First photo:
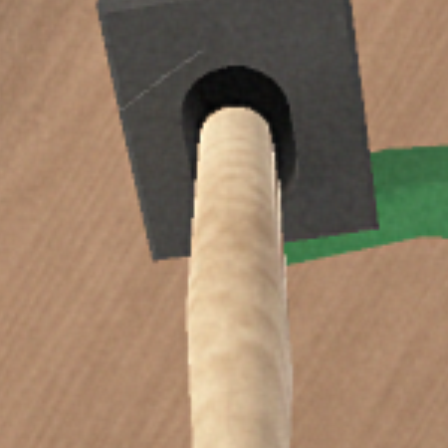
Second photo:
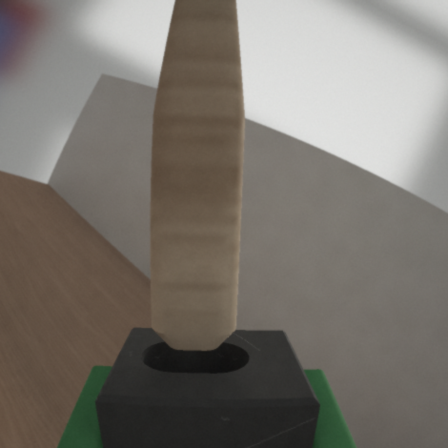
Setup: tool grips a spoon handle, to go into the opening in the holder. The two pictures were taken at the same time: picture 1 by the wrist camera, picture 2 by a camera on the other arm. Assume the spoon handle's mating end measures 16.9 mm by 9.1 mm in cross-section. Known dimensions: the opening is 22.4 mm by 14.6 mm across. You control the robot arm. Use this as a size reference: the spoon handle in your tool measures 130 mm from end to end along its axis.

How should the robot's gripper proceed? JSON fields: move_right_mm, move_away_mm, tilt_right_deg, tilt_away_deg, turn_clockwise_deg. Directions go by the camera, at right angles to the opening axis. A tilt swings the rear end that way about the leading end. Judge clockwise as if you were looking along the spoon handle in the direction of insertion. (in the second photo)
{"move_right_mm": 0.3, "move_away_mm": 0.0, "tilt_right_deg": 0, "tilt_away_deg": 0, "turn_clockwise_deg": 0}

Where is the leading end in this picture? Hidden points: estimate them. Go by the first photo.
x=240, y=154

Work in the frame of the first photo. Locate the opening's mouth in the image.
x=240, y=143

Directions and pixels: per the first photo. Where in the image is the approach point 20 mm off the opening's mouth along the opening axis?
x=240, y=214

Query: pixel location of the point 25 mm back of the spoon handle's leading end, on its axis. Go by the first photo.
x=240, y=248

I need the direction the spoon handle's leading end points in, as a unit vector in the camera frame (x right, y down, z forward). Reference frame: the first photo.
[-0.05, -0.44, 0.90]

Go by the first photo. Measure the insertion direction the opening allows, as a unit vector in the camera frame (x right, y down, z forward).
[-0.06, -0.44, 0.89]

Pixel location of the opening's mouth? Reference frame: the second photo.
x=195, y=355

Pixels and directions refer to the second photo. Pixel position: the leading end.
x=193, y=344

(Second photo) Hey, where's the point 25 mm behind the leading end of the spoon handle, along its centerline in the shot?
x=195, y=220

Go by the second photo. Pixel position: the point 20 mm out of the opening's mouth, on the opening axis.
x=195, y=260

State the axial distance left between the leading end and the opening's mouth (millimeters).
2.6

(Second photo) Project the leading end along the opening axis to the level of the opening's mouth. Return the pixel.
x=193, y=355

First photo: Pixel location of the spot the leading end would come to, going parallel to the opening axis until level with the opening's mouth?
x=240, y=145

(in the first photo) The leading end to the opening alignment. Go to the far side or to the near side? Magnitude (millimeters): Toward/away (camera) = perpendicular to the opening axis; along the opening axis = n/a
0.3 mm to the near side
